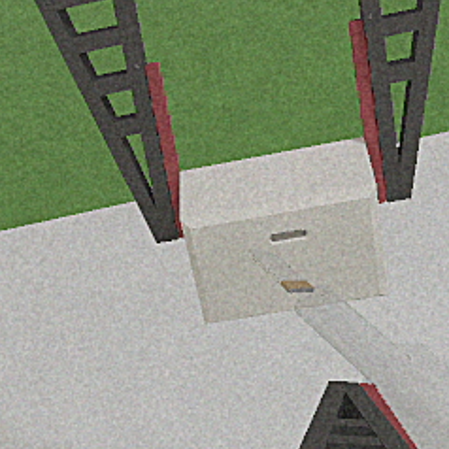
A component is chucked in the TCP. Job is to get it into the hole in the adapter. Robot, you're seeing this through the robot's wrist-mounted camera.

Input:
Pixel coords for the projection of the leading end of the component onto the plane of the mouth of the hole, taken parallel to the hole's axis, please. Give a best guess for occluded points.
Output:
x=255, y=234

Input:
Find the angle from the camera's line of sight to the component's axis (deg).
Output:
52 deg

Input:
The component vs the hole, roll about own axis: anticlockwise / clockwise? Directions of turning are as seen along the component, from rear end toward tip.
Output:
clockwise

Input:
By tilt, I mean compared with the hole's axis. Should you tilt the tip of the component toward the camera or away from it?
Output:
away

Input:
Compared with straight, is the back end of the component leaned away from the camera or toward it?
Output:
Away from the camera

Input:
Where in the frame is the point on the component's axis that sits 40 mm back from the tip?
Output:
x=409, y=387

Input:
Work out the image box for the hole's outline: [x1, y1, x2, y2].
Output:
[270, 230, 306, 242]

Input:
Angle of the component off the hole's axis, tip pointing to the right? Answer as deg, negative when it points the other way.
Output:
-32

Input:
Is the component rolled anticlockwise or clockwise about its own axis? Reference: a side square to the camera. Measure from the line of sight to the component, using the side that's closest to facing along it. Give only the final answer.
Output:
anticlockwise

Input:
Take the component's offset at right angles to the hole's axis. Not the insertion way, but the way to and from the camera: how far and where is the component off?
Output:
1 mm too close to the camera

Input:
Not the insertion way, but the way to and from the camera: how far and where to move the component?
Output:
1 mm farther from the camera
